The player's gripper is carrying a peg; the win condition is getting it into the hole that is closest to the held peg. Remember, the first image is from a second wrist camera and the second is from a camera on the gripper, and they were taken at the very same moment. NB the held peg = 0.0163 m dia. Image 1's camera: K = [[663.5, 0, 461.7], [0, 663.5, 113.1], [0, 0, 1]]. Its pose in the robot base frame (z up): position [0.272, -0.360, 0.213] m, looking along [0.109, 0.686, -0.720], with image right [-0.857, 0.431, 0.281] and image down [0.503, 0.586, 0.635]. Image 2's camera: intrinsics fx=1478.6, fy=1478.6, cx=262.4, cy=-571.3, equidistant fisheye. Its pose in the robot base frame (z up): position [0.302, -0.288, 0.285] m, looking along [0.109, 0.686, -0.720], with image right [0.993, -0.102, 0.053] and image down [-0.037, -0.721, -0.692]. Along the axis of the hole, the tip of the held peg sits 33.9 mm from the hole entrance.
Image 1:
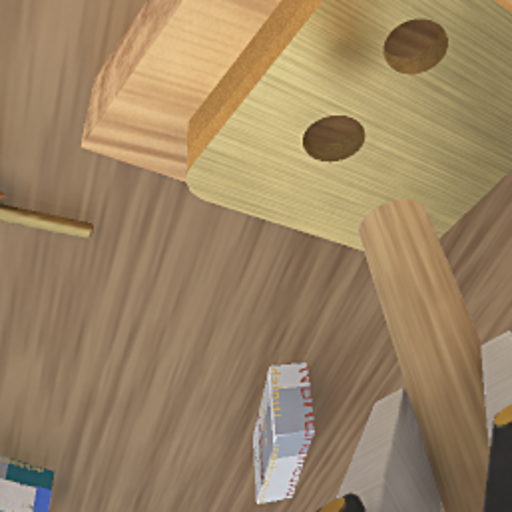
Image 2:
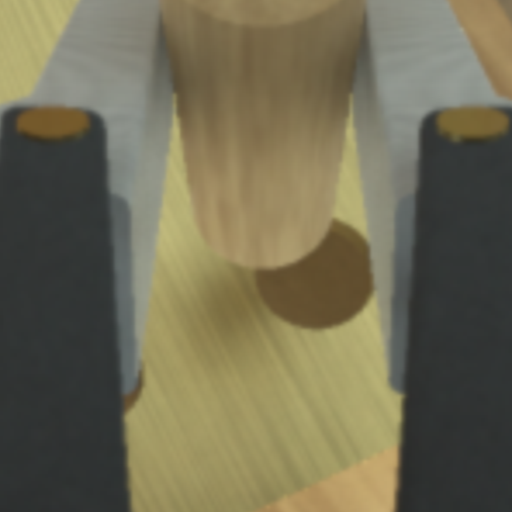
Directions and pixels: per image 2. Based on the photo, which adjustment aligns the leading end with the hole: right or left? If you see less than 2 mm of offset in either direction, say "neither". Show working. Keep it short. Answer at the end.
Leading end at [262, 202], hole at [316, 272]
Gap along the axis ≈ 33.9 mm
Pushed straight in, it lands at [249, 259]
Its miss has a component of 66.8 px left
Scale that way ≈ 7.44 px/mm
Offset = 66.8 / 7.44 = 9.0 mm
=> Right
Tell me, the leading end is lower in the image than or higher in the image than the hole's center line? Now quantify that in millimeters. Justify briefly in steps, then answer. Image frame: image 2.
Leading end at [262, 202], hole at [316, 272]
Gap along the axis ≈ 33.9 mm
Pushed straight in, it lands at [249, 259]
Its miss has a component of 12.1 px up in the image
Scale that way ≈ 6.92 px/mm
Offset = 12.1 / 6.92 = 1.7 mm
=> Higher, 1.7 mm
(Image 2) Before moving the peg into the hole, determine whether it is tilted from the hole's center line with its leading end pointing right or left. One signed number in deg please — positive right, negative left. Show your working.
Leading end at [262, 202]
50 mm back along its center line: [262, 40]
If it were straight, that would be at [294, 63]
The difference has a component of 31.4 px left
At about 11.8 px/mm, that's 31.4 / 11.8 = 2.7 mm
Its back end leans asin(2.7 / 50) = 3° that way, so its leading end points right
=> 3
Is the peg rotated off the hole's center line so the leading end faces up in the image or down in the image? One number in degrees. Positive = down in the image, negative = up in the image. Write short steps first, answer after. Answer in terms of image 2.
Leading end at [262, 202]
50 mm back along its center line: [262, 40]
If it were straight, that would be at [294, 63]
The difference has a component of 23.0 px up in the image
At about 10.8 px/mm, that's 23.0 / 10.8 = 2.1 mm
Its back end leans asin(2.1 / 50) = 2° that way, so its leading end points down in the image
=> 2
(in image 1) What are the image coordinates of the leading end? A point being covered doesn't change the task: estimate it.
[393, 224]
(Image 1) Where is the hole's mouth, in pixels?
[334, 139]
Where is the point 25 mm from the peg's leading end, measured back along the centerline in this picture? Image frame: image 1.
[426, 316]
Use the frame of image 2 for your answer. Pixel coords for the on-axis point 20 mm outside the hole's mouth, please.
[330, 241]
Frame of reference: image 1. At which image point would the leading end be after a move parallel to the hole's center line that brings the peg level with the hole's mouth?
[367, 128]
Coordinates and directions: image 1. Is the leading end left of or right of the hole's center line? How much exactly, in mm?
Right, 9.1 mm
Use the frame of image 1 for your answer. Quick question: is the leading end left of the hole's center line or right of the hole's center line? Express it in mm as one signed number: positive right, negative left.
9.1
